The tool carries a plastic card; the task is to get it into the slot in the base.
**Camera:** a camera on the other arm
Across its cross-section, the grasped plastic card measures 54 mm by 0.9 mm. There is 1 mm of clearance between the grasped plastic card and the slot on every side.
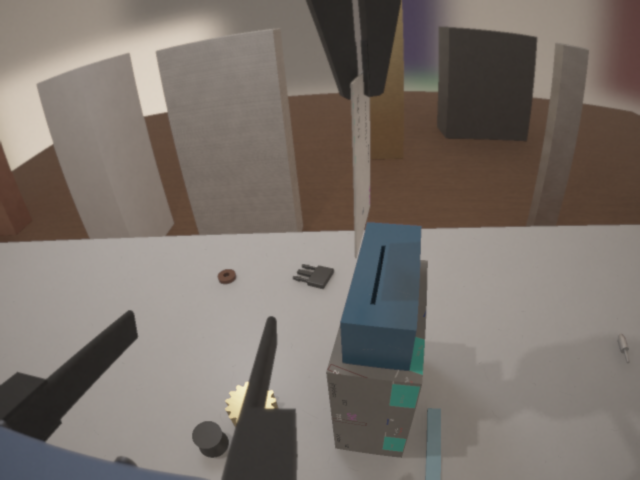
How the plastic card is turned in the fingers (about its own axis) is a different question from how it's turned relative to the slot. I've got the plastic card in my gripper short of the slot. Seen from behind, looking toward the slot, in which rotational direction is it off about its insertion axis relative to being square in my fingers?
Clockwise
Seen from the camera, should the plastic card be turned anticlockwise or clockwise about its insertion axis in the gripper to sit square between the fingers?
Anticlockwise
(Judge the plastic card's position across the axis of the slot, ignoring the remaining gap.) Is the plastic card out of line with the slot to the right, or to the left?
left
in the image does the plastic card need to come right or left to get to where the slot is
right
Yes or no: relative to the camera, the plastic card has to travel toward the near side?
Yes
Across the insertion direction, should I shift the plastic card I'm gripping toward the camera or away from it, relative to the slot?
I should shift it toward the camera.
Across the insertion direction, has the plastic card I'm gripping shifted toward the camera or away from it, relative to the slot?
It has shifted away from the camera.
